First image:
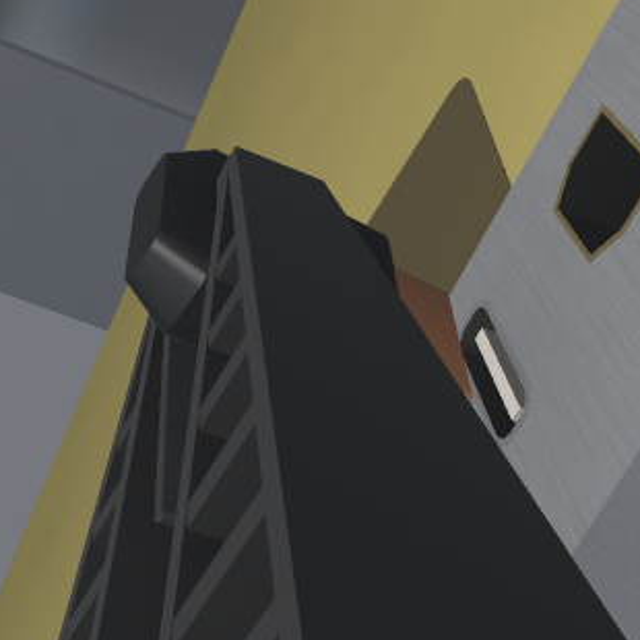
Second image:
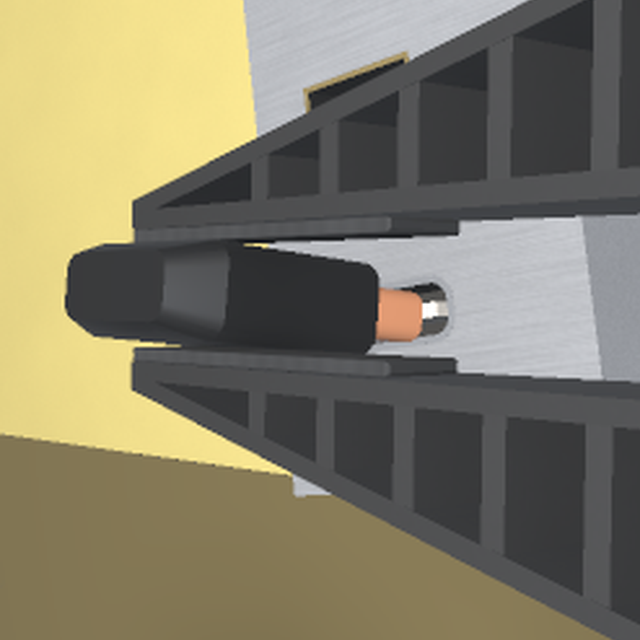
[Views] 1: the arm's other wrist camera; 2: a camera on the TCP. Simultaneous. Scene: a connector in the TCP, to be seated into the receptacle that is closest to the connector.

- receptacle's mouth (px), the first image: [490, 369]
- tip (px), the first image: [445, 359]
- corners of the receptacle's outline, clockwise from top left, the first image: [481, 300], [530, 400], [501, 447], [456, 342]
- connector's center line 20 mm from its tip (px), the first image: [310, 293]
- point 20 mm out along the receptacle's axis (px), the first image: [352, 316]
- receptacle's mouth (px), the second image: [381, 317]
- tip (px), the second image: [357, 316]
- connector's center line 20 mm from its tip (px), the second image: [251, 303]
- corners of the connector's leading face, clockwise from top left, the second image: [299, 291], [425, 291], [421, 343], [296, 338]
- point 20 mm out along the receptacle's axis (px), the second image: [280, 318]
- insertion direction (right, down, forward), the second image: [0.84, -0.01, 0.55]
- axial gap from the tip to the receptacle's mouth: 7.1 mm
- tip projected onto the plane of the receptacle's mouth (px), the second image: [392, 315]
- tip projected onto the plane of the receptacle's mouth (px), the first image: [494, 378]
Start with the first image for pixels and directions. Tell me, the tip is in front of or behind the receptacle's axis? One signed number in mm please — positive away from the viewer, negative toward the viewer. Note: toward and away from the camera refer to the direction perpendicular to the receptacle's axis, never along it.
-1.6
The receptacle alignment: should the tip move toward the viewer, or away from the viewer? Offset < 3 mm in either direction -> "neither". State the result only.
neither
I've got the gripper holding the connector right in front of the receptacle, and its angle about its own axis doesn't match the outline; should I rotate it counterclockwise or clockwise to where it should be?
Rotate it 9° counterclockwise.
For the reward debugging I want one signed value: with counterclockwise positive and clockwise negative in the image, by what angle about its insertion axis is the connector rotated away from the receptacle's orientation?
-9°
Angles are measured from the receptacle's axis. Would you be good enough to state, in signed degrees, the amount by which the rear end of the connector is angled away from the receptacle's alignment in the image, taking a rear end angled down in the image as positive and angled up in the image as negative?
-5°
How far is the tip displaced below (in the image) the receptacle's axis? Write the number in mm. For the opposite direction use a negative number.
0.9
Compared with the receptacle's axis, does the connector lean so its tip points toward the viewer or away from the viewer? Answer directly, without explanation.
away
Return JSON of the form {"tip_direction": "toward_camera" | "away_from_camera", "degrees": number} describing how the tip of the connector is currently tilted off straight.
{"tip_direction": "away_from_camera", "degrees": 3}
